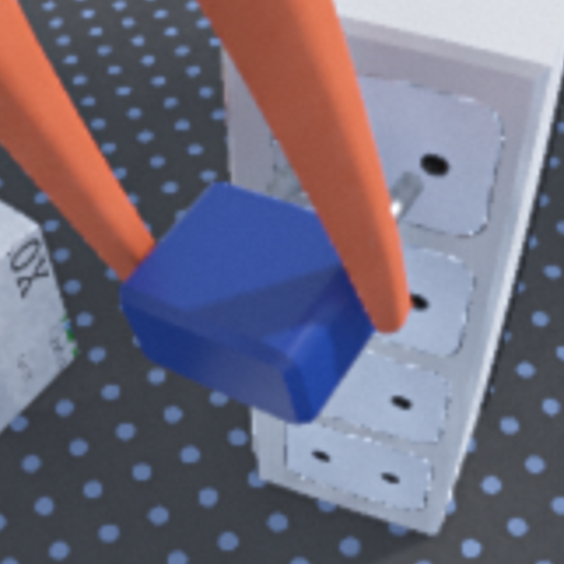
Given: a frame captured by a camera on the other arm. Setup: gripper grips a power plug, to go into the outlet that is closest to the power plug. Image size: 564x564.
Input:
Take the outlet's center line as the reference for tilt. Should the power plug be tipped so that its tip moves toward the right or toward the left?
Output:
Its tip should move toward the left.
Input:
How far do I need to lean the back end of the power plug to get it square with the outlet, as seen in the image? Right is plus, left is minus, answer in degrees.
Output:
9°
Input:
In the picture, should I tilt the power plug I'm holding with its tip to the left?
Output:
Yes
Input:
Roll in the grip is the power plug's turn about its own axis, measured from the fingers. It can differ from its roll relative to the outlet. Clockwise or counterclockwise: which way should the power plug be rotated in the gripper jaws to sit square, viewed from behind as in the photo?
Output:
Counterclockwise
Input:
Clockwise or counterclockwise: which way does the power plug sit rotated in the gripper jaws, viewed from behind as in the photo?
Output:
Clockwise
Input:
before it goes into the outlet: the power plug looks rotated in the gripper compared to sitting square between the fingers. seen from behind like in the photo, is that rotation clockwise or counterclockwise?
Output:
clockwise
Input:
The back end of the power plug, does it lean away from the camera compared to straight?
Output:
Yes
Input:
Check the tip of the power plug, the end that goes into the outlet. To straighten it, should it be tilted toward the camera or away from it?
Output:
Away from it
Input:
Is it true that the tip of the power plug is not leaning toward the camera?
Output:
No
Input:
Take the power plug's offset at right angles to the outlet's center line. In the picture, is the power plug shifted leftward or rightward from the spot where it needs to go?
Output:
It's shifted leftward.
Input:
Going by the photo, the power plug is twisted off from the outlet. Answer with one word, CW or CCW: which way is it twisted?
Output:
CCW
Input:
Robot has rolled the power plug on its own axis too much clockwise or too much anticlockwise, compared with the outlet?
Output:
anticlockwise
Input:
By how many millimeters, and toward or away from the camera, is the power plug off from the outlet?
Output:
1 mm toward the camera.
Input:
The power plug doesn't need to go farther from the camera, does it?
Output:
Yes, it does.
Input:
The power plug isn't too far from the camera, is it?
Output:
No, it isn't.
